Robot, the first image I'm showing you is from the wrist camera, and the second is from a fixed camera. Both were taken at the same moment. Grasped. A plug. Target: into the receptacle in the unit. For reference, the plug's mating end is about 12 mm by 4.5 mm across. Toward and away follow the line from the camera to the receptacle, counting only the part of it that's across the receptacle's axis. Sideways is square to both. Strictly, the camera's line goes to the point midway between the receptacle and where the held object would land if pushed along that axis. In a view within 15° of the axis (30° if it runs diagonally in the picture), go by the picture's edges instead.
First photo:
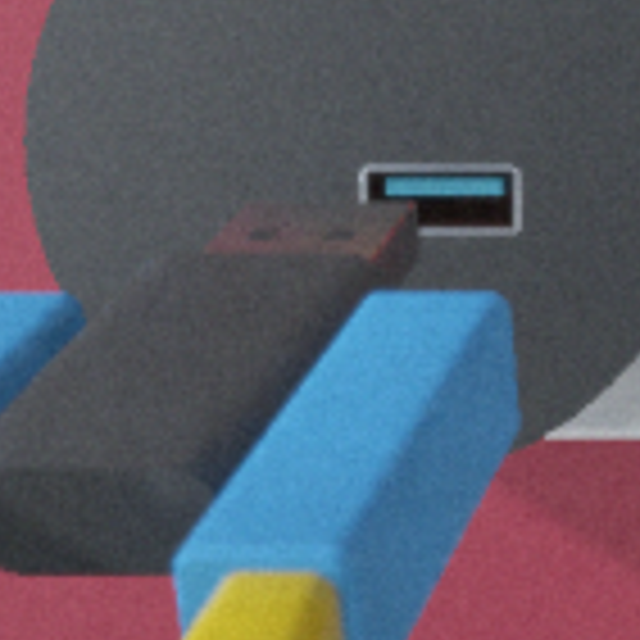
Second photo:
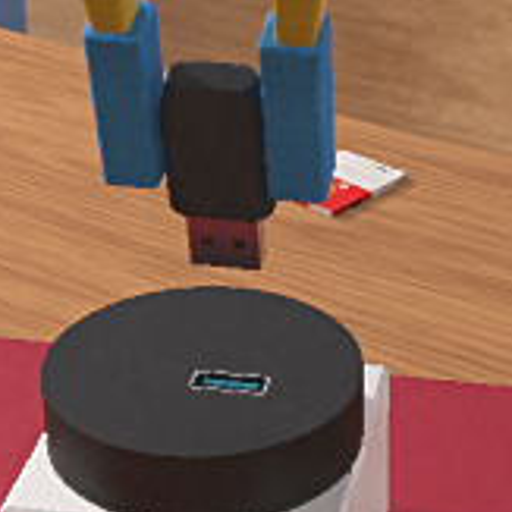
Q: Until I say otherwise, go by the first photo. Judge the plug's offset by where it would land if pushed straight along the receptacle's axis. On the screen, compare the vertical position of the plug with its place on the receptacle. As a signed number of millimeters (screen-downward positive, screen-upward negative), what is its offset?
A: -1.9 mm
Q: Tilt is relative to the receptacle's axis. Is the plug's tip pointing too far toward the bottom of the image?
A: No
